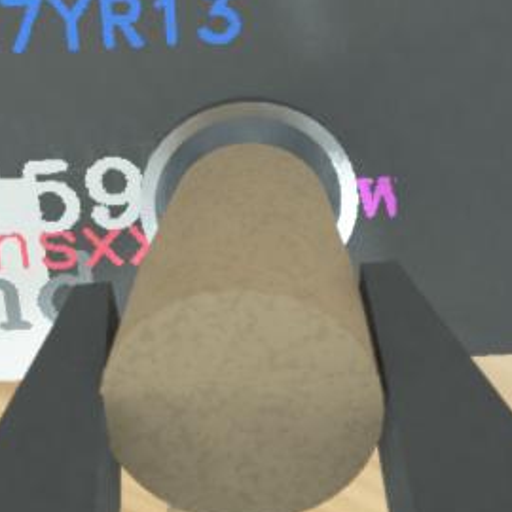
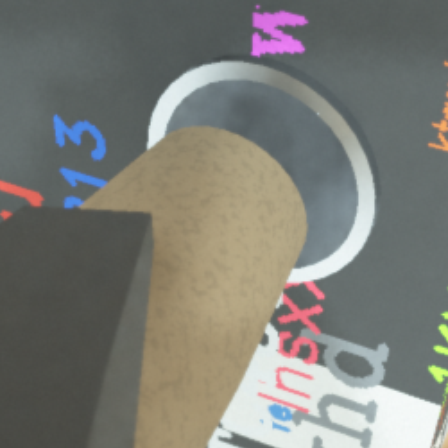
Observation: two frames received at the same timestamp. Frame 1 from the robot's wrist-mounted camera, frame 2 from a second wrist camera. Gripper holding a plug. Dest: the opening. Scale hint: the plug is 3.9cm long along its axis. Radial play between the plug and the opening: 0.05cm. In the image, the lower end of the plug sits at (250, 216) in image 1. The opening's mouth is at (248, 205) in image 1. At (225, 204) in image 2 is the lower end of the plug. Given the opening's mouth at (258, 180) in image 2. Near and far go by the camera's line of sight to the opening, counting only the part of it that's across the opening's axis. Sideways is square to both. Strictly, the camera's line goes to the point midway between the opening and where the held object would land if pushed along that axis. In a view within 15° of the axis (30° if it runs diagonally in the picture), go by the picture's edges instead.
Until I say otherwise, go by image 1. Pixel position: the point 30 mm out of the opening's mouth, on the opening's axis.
(262, 331)
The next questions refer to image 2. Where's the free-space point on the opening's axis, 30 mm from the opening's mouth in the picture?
(125, 342)
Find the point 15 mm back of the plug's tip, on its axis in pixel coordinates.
(160, 290)
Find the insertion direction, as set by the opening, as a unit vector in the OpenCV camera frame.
[0.36, -0.63, 0.69]
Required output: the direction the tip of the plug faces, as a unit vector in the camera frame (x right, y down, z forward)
[0.36, -0.68, 0.64]
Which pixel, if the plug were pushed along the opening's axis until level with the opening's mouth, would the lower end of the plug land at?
(247, 178)
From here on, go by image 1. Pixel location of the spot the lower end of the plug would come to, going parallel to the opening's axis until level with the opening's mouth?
(248, 196)
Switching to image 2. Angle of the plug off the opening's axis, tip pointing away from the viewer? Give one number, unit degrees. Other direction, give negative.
-4
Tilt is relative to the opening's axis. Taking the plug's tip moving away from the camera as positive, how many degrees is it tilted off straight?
-4°
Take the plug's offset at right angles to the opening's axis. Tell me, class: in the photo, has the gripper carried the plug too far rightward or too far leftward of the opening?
It has carried it too far leftward.
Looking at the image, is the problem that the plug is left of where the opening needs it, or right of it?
It's left of it.
